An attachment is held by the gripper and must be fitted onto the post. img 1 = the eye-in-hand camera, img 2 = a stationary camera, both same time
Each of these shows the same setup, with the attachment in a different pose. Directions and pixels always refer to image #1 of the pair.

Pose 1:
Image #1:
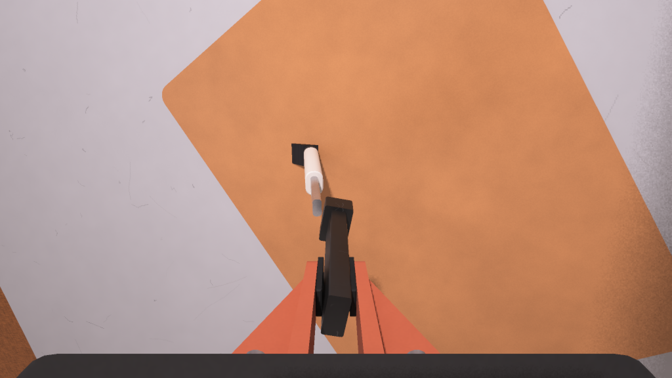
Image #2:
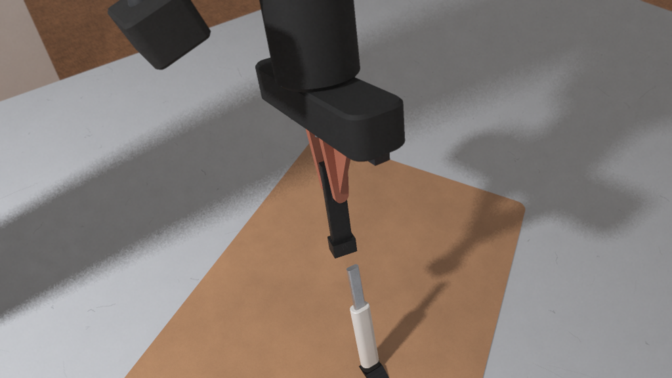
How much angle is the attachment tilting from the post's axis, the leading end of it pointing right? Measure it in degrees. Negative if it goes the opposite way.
5
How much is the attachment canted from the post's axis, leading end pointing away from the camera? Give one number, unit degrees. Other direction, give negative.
1
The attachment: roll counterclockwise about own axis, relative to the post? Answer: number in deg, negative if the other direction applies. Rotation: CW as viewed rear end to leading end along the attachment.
-10
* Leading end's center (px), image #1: (336, 215)
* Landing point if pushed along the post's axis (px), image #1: (333, 205)
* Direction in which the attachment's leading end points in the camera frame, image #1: [0.00, -0.34, 0.94]

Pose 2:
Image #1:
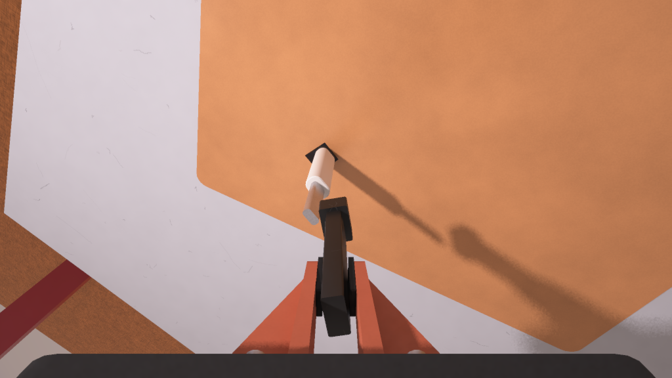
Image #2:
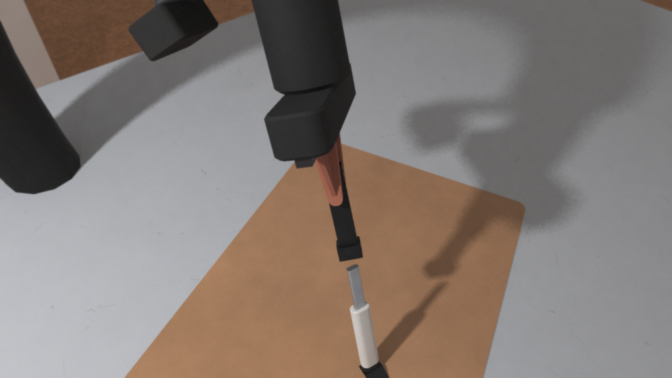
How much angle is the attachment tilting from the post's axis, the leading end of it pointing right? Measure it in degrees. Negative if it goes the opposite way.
-2
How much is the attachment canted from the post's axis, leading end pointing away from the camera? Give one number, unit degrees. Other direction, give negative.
3
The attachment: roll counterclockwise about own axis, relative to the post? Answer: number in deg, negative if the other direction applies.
-28
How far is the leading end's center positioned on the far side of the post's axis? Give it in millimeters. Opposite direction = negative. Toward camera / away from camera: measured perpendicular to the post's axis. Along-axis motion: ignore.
-4.3
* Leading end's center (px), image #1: (335, 215)
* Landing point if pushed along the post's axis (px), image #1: (336, 213)
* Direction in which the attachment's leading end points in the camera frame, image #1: [0.00, -0.34, 0.94]

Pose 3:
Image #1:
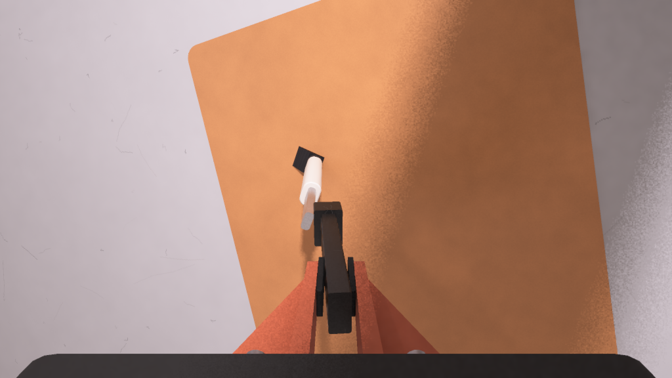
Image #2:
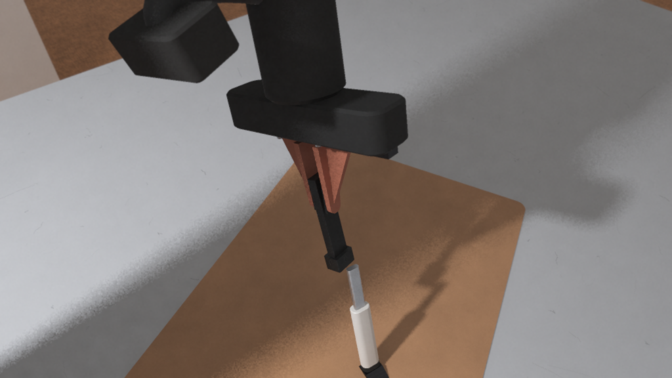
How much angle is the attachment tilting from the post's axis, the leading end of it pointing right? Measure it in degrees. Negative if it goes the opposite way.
-3
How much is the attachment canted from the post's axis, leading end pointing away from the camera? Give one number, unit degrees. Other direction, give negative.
2
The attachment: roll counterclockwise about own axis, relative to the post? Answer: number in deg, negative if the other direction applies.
20
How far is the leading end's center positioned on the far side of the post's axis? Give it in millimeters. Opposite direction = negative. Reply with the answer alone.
-2.0
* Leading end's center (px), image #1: (327, 218)
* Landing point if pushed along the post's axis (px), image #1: (327, 218)
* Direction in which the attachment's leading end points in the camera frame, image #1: [-0.07, -0.30, 0.95]

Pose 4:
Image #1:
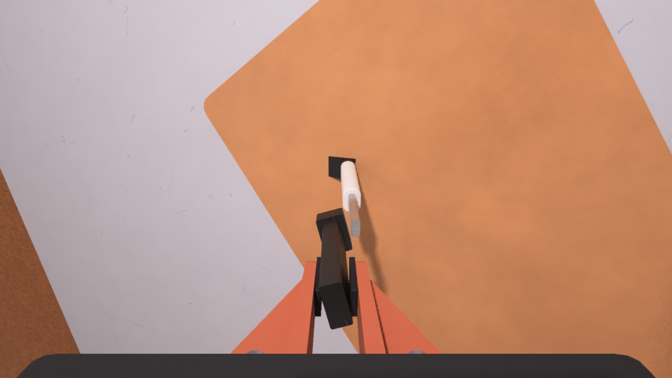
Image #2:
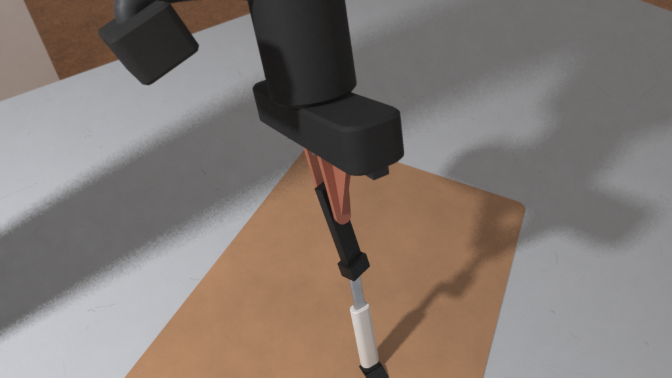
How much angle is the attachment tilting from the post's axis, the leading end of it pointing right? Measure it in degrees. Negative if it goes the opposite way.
-1
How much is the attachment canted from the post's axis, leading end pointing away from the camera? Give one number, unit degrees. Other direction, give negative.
8
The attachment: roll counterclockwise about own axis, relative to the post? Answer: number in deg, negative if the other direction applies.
15
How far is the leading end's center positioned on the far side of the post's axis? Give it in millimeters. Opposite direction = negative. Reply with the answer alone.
-3.6
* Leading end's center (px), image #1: (334, 227)
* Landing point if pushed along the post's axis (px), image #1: (334, 223)
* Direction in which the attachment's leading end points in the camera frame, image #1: [-0.01, -0.21, 0.98]

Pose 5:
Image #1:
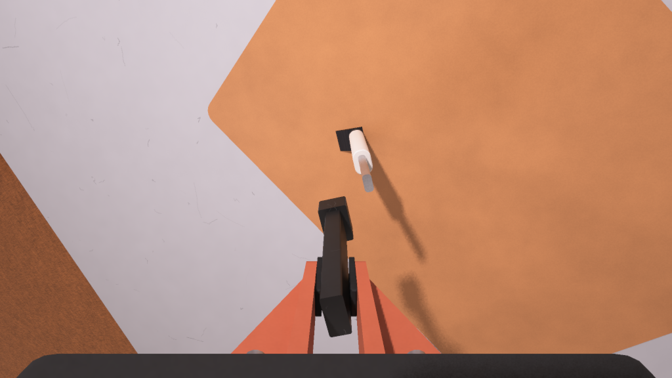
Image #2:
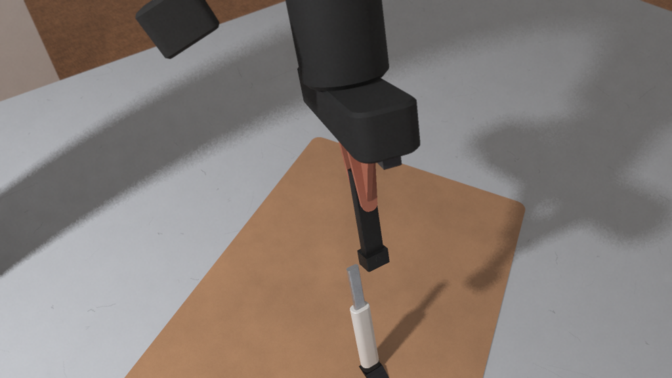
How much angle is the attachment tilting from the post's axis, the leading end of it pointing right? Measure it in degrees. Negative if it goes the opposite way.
0
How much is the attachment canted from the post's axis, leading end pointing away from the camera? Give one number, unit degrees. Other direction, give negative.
0
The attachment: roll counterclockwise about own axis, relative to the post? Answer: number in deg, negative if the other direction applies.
-1
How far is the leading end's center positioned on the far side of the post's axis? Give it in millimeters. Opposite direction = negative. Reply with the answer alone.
10.7
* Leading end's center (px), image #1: (335, 215)
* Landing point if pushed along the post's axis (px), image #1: (335, 207)
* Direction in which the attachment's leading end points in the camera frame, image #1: [0.00, -0.34, 0.94]
